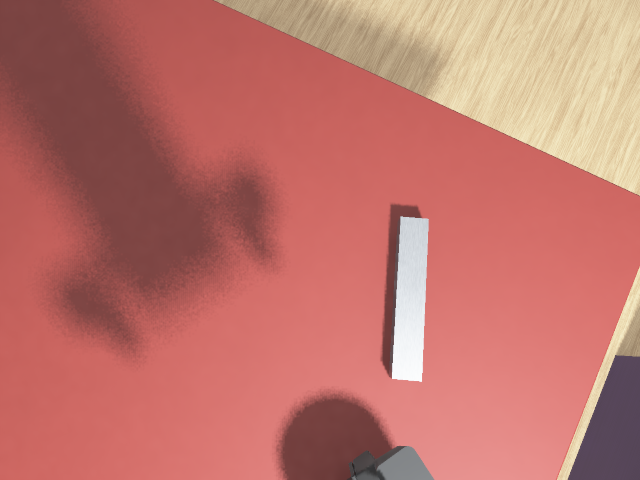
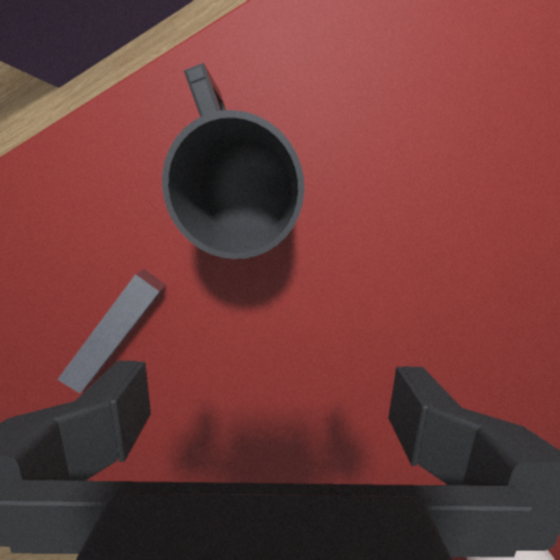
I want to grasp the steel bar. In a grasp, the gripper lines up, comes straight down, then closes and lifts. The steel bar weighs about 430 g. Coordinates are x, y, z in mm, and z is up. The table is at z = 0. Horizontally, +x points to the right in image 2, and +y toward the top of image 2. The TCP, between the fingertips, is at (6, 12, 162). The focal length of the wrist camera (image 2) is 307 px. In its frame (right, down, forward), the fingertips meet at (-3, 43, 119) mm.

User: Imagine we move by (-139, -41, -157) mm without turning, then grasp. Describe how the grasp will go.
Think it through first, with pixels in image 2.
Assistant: Open fingertips: (70, 320) and (174, 322)
Their height above the table: 5 mm
Way in: clear.
The fingers overlap it by 13 mm from their tips.
Width at the pads: 47 mm
Once gripped, the pads press on it head-on.
Weight: about 430 g
Center of mass: (111, 332), 12 mm horizontally from the middle of where it's gripped
The pads can hold that.
Answer: It's held firmly, and lifts cleanly.

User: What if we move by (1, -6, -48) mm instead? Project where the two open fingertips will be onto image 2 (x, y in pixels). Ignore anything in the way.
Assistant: (186, 342) and (359, 346)

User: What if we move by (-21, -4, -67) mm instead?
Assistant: (158, 324) and (315, 327)

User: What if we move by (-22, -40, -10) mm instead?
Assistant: (119, 449) and (326, 452)

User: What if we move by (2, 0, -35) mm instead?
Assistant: (180, 343) and (369, 347)
